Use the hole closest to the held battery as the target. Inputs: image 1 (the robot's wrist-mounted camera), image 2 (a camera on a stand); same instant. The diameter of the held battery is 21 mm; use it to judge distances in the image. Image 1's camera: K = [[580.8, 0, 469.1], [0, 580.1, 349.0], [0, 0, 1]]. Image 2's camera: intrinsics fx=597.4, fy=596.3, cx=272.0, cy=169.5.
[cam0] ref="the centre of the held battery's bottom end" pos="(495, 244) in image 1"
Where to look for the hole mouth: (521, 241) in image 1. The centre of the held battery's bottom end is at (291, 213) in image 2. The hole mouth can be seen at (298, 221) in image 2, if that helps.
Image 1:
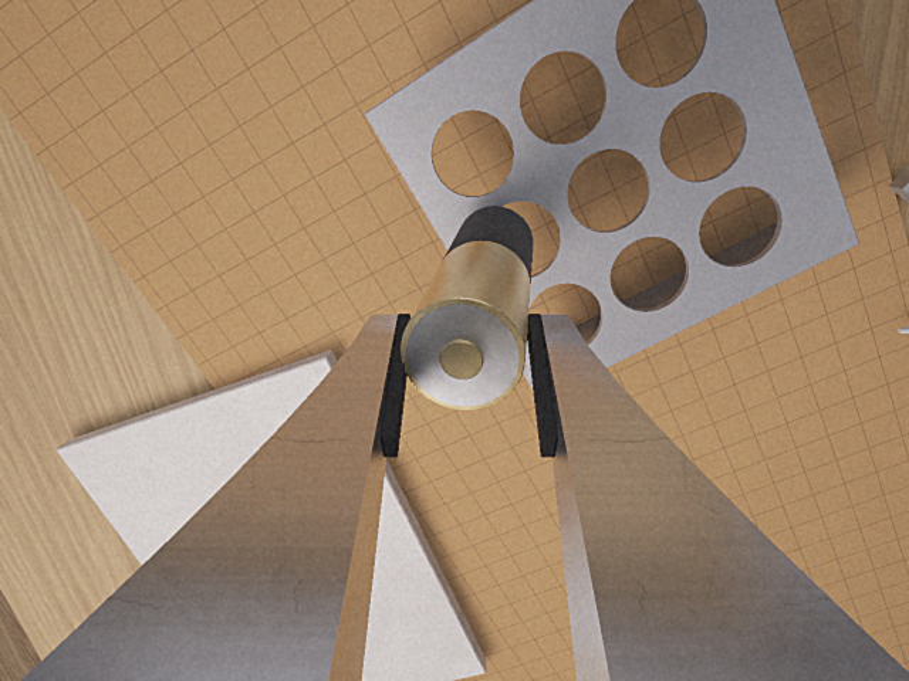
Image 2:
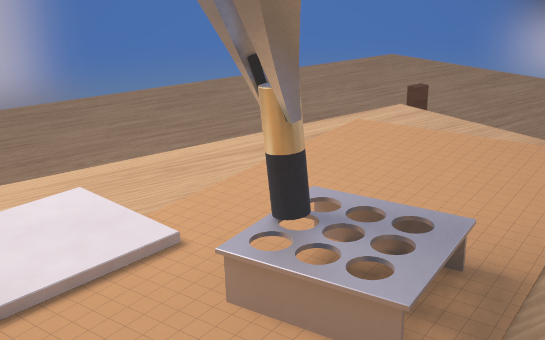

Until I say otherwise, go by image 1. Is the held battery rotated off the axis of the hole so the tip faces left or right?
Right
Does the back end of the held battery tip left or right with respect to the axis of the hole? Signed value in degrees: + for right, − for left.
-5
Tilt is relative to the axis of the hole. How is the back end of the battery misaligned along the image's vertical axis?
Tilted down
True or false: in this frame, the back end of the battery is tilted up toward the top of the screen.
False
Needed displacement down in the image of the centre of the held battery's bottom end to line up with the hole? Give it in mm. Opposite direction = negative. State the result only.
0
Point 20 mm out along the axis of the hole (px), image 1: (524, 259)
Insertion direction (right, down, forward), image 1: [0.04, -0.39, 0.92]
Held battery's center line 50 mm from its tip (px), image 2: (282, 122)
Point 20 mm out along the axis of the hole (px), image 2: (298, 186)
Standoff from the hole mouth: 2 mm
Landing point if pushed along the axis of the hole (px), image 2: (291, 216)
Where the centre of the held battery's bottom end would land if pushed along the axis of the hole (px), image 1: (495, 242)
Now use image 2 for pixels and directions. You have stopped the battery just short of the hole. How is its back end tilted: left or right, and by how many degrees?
Left, 5°
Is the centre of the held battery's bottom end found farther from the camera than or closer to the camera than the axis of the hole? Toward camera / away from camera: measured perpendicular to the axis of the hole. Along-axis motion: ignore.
Farther
